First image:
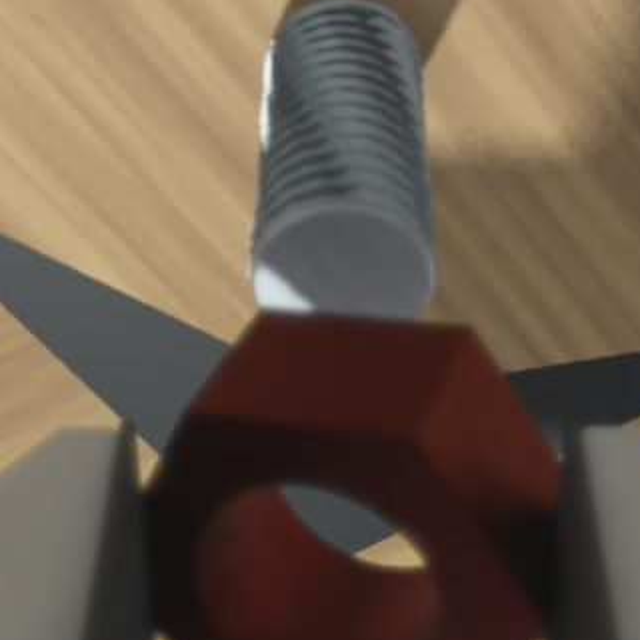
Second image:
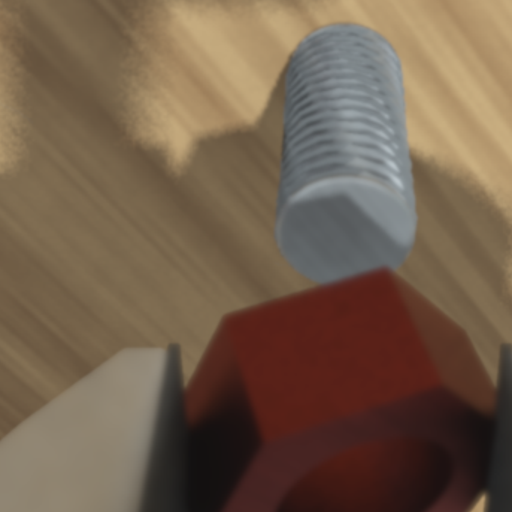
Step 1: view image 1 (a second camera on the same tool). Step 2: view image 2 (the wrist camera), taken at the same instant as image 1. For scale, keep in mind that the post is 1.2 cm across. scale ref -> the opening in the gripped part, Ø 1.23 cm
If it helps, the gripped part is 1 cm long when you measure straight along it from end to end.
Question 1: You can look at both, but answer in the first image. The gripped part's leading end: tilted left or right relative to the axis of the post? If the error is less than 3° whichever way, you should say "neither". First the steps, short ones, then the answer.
Leading end at (379, 471)
10 mm back along its center line: (317, 592)
If it were straight, that would be at (382, 623)
The difference has a component of 65.4 px left
At about 21.09 px/mm, that's 65.4 / 21.09 = 3.1 mm
Its rear end leans asin(3.1 / 10) = 18° that way, so its leading end points right
Answer: right
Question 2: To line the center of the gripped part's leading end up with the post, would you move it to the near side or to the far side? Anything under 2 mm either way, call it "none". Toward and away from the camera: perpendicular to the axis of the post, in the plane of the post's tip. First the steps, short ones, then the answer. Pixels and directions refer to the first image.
The first image: leading end at (379, 471), post at (342, 282)
The second image: leading end at (318, 374), post at (345, 236)
Let g be the gap along the axis, d the offset away from the first image's camera, and s the offset to the right in the first image
s ≈ 2.0 mm
In the first image it looks 10.0 mm out along the axis: 0.61 g + 0.79 d - 0.01 s = 10.0
In the second image it looks 9.7 mm out along the axis: 0.61 g - 0.79 d = 9.7
Solving: g = 16.2 mm, d = 0.2 mm
Answer: none
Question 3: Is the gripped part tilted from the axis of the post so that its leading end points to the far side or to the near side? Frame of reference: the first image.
far side
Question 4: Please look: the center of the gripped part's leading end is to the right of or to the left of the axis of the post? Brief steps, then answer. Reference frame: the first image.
Leading end at (379, 471), post at (342, 282)
Gap along the axis ≈ 16.1 mm
Pushed straight on, it lands at (375, 284)
Its miss has a component of 32.7 px right
Scale that way ≈ 16.16 px/mm
Offset = 32.7 / 16.16 = 2.0 mm
Answer: right
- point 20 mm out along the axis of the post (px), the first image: (340, 525)
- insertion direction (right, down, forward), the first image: [0.00, -0.55, 0.84]
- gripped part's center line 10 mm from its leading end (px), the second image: (364, 494)
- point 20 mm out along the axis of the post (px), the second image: (347, 417)
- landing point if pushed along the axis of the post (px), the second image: (321, 234)
